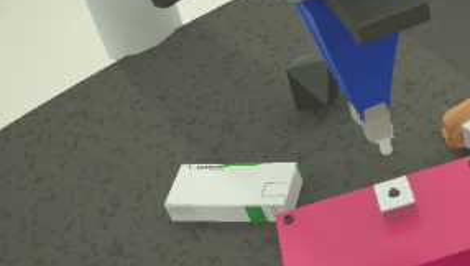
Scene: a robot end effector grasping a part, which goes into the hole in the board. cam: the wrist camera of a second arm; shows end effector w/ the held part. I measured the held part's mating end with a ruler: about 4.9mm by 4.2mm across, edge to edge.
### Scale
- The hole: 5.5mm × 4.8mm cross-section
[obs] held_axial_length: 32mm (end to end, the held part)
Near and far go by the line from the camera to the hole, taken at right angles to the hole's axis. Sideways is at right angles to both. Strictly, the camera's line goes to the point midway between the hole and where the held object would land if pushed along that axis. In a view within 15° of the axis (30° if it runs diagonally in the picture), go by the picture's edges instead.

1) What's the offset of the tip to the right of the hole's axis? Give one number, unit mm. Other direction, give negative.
1.8
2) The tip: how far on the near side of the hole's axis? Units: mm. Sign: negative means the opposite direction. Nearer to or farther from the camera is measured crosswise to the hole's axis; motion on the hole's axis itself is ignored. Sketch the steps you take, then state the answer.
Tip at [387, 151], hole at [393, 192]
Gap along the axis ≈ 27.2 mm
Pushed straight in, it lands at [401, 200]
Its miss has a component of 9.5 px to the near side
Scale that way ≈ 1.82 px/mm
Offset = 9.5 / 1.82 = 5.2 mm
So: 5.2
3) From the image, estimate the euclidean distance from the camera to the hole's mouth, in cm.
29.6 cm
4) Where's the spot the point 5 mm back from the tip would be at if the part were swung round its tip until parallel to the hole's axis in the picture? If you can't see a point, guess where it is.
[384, 141]
